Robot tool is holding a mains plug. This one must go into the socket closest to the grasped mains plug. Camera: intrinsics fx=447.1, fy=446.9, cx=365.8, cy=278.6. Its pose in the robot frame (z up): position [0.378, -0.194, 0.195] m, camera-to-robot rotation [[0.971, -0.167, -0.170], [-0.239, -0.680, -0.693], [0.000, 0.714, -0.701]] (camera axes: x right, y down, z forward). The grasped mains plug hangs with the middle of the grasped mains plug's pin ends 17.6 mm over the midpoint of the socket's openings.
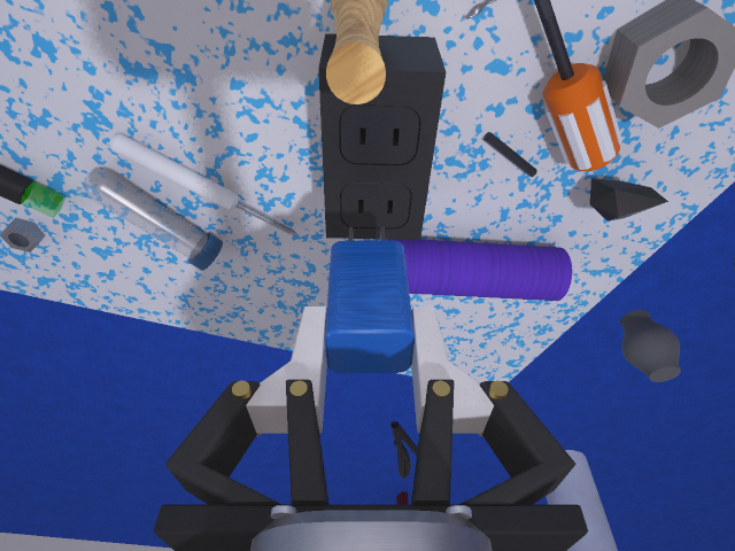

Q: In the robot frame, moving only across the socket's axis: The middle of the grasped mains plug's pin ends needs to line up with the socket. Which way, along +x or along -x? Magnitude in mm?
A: +x, 3.7 mm
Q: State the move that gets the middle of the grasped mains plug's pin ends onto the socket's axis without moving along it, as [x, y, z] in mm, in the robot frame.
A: [3.7, -1.1, 0.0]
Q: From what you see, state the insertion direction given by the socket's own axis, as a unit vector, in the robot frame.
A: [0.00, 0.00, -1.00]
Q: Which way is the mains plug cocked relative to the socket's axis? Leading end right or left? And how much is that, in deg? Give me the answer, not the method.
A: Left, 1°
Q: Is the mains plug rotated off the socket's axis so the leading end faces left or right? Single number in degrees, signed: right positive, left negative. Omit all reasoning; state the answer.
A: -1
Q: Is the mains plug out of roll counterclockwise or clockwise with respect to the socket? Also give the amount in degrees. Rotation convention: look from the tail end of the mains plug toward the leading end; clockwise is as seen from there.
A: Counterclockwise, 2°
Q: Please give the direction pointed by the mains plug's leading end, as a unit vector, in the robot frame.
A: [-0.03, -0.04, -1.00]
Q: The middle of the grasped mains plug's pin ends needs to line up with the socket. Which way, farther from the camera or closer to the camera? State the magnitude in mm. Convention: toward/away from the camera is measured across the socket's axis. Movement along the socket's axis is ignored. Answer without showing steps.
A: Farther, 0.2 mm
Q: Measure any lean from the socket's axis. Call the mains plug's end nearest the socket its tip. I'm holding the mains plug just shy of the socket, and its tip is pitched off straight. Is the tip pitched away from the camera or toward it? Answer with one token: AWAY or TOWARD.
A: AWAY
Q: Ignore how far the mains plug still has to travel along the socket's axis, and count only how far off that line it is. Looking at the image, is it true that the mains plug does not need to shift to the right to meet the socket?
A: No
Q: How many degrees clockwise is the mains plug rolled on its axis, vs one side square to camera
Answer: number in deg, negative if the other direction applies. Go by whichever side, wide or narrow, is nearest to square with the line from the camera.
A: +1
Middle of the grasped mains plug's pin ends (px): (366, 232)
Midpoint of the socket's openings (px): (375, 206)
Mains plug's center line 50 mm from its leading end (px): (369, 324)
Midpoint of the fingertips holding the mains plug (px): (369, 322)
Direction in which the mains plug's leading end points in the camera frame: [-0.01, -0.68, 0.73]
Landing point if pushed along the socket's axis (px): (366, 206)
